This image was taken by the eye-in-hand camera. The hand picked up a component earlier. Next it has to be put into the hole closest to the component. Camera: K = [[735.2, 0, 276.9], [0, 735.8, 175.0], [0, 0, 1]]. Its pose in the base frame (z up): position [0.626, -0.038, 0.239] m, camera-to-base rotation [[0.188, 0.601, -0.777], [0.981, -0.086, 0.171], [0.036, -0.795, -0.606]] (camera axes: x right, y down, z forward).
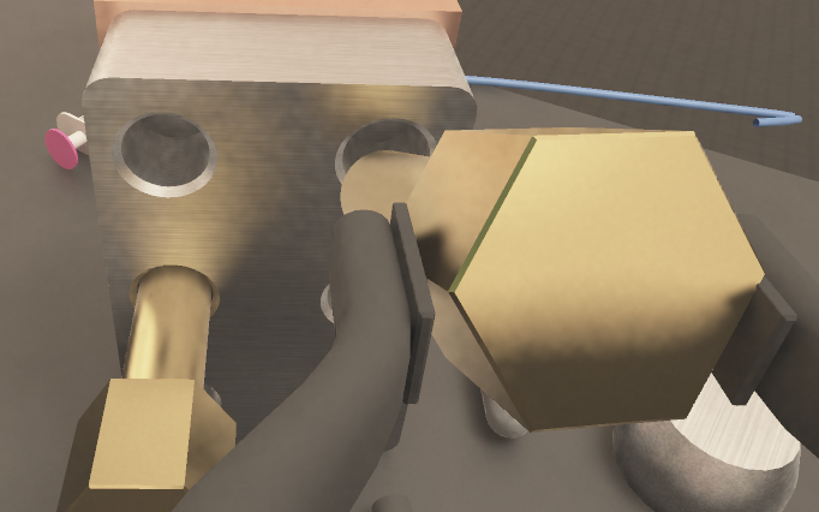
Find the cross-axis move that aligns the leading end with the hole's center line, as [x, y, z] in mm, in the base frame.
[0.5, 2.8, -0.2]
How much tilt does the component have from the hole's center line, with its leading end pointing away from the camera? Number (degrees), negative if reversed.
30
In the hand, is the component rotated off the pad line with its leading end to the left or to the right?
left
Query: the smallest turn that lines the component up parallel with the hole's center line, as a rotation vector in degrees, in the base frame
[6, 32, -7]
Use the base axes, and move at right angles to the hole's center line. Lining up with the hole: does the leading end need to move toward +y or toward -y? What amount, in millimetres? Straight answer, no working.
2.8 mm +y
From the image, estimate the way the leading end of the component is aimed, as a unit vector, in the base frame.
[-0.84, 0.04, -0.54]
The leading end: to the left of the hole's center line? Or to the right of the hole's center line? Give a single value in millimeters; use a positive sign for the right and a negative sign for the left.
-2.7
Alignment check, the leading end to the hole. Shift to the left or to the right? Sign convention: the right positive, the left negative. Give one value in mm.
2.7
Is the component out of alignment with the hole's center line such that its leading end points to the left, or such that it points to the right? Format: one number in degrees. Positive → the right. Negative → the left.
-15
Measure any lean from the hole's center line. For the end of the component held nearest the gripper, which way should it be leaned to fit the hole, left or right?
left
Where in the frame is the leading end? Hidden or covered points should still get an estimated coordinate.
[382, 194]
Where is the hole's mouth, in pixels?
[386, 161]
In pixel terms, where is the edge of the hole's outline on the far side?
[393, 195]
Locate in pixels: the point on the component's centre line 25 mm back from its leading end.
[417, 207]
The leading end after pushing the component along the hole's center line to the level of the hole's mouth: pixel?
[375, 161]
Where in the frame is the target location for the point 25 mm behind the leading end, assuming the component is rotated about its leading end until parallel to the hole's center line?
[396, 269]
